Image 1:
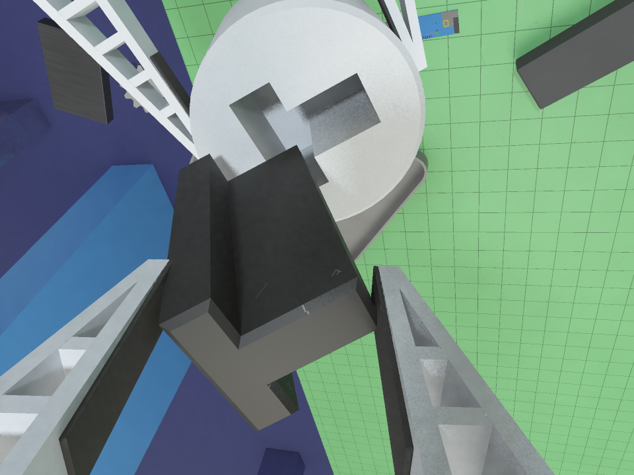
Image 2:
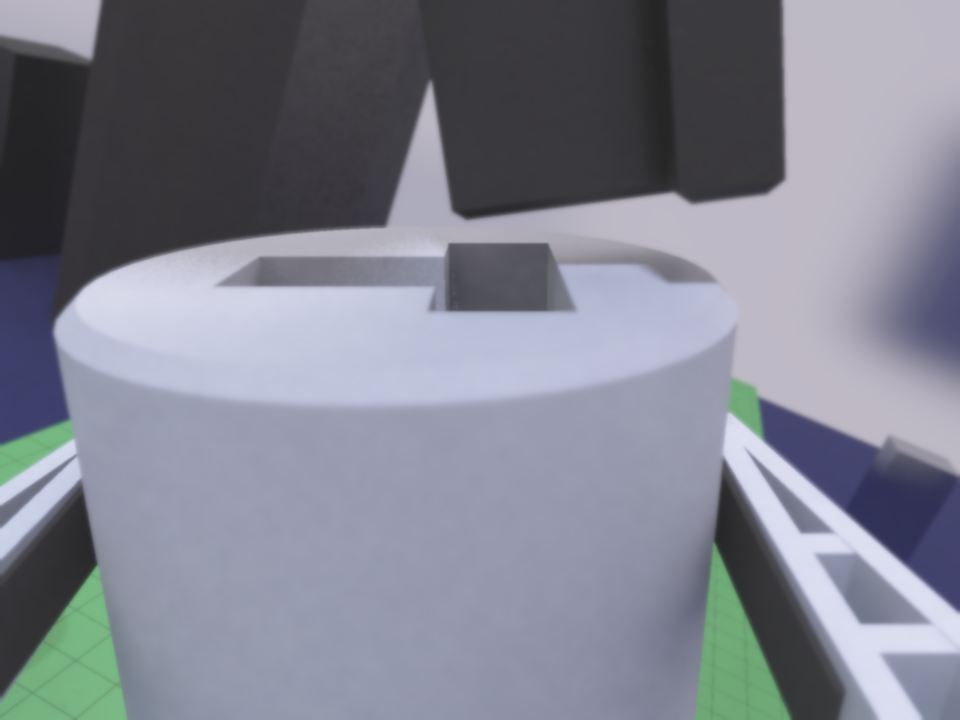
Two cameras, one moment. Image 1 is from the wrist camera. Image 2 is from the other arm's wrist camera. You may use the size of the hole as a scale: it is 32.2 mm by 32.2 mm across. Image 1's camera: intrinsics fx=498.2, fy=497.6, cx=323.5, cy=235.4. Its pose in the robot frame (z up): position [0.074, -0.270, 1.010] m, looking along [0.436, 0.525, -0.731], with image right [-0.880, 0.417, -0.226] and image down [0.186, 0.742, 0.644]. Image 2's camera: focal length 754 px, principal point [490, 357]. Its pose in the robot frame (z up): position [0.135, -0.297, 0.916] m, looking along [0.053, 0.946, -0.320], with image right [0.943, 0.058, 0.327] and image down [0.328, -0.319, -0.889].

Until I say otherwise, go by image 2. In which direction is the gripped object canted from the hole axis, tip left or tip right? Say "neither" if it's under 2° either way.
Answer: Right
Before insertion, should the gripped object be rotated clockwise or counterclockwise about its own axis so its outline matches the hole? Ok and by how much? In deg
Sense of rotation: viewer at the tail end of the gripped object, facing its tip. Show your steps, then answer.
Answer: Across its tip, its midline runs from [470, 213] to [729, 179]
Matched to the hole, that would run from [469, 214] to [727, 178]
So it's rolled about 3° clockwise
So: Counterclockwise, 3°
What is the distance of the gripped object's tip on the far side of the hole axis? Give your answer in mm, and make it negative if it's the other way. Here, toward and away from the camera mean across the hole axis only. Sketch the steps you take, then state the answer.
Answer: Image 2: tip at [597, 196], hole at [398, 270]
Image 1: tip at [257, 186], hole at [314, 127]
Let g be the gap along the axis, d the offset away from image 2's camera, and s the offset to the right in image 2
s ≈ 20.1 mm
In image 2 it looks 7.0 mm out along the axis: 0.98 g + 0.2 d - 0.03 s = 7.0
In image 1 it looks 12.7 mm out along the axis: 0.37 g + 0.88 d + 0.3 s = 12.7
Solving: g = 6.8 mm, d = 4.7 mm
So: 4.7
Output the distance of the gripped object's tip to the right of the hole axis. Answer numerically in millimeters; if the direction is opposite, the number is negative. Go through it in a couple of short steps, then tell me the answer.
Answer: Tip at [597, 196], hole at [398, 270]
Gap along the axis ≈ 6.8 mm
Pushed straight in, it lands at [594, 261]
Its miss has a component of 195.8 px right
Scale that way ≈ 9.73 px/mm
Offset = 195.8 / 9.73 = 20.1 mm
So: 20.1
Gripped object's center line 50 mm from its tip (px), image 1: [281, 297]
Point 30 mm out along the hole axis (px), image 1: [323, 179]
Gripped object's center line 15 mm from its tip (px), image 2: [582, 40]
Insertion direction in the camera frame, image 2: [0.00, 0.95, 0.31]
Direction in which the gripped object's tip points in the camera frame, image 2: [0.14, 0.94, 0.31]
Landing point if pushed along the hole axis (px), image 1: [258, 175]
